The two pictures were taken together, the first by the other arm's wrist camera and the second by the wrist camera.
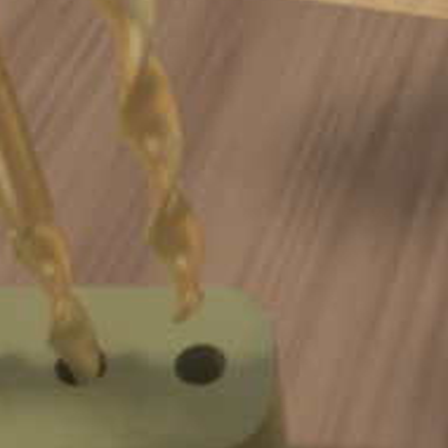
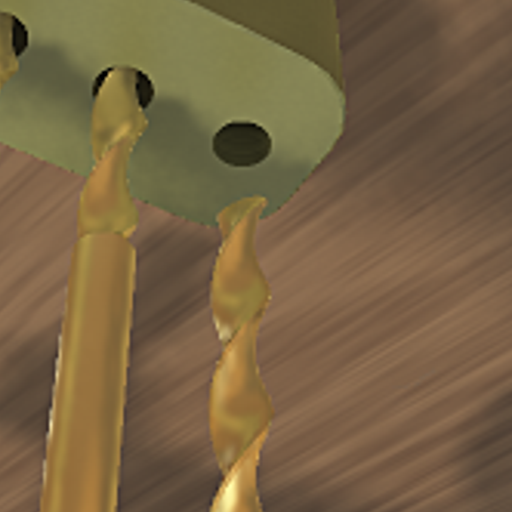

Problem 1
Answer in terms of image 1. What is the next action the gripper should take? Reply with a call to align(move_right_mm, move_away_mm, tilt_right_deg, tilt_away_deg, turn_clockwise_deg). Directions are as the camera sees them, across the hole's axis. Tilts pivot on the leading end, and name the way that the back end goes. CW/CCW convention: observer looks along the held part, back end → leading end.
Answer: align(0.0, 0.2, 0, 0, 0)

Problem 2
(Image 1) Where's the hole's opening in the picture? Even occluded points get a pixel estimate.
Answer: (200, 364)

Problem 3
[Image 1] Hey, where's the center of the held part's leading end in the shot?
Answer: (188, 305)

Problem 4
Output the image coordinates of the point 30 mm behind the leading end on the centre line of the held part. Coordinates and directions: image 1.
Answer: (136, 68)

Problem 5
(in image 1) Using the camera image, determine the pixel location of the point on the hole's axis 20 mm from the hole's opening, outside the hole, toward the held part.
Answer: (173, 239)

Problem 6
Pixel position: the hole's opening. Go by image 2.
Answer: (241, 144)

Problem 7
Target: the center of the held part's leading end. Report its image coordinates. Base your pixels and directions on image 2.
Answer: (241, 210)

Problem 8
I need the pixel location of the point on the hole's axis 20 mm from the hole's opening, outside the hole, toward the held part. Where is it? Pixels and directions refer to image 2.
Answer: (241, 276)

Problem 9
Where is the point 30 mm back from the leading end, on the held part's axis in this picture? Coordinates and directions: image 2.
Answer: (240, 449)

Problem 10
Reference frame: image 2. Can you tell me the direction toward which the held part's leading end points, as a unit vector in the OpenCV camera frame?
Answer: [0.01, -0.83, 0.56]

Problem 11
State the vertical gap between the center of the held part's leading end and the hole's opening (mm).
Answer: 10.3 mm

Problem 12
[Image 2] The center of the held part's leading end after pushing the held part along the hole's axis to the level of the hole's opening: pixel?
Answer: (241, 145)

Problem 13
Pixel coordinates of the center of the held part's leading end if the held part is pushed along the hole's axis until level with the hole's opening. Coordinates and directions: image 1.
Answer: (201, 365)

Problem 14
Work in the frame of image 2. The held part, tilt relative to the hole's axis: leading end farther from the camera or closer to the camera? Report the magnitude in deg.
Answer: 0°
